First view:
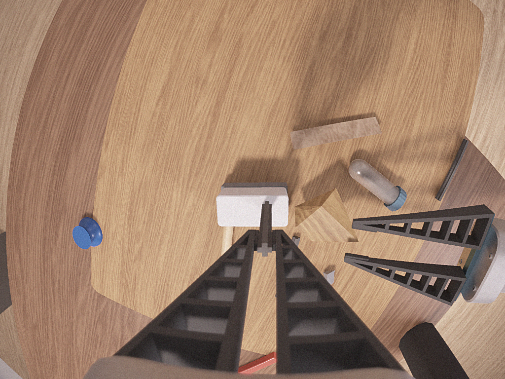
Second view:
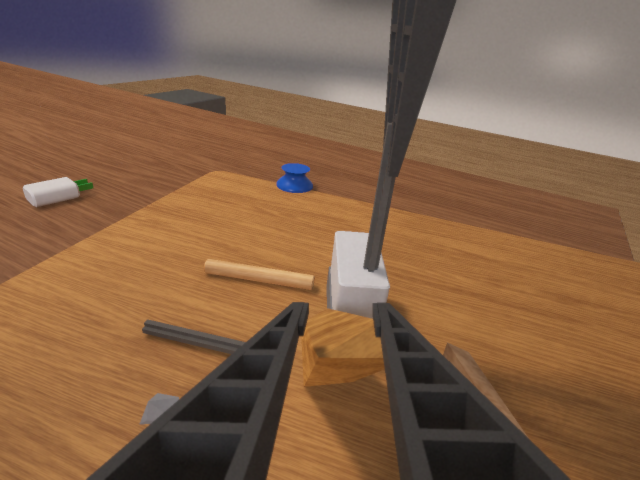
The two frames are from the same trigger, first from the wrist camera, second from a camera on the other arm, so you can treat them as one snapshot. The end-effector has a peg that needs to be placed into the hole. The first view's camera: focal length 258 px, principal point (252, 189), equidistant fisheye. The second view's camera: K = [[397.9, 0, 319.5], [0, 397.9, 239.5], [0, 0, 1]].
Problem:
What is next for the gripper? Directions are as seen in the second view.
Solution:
It's lined up and straight, so push it straight in.

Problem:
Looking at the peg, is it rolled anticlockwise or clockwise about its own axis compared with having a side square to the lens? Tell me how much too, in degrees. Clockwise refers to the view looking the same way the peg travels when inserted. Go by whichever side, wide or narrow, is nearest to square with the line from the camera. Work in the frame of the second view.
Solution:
Unclear from this view: somewhere between 3.0° anticlockwise and 34.0° anticlockwise. A closer look or another angle would help.

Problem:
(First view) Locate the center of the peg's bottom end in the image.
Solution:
(266, 206)

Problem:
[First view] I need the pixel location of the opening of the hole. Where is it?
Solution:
(266, 205)

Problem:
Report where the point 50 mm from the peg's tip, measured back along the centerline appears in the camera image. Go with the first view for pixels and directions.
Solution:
(265, 226)

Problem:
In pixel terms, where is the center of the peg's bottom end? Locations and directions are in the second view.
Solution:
(370, 266)

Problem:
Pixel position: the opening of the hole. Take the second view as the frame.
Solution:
(370, 268)

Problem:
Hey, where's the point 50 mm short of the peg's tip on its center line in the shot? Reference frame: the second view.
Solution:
(384, 191)

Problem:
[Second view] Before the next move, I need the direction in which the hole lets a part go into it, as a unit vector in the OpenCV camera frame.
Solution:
[-0.09, 0.86, 0.49]

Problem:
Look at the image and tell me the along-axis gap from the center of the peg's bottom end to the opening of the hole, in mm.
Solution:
1.0 mm

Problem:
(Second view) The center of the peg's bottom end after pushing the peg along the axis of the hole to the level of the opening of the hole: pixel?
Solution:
(370, 268)

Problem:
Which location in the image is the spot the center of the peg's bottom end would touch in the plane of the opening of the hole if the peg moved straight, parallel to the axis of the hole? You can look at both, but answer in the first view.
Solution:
(266, 205)
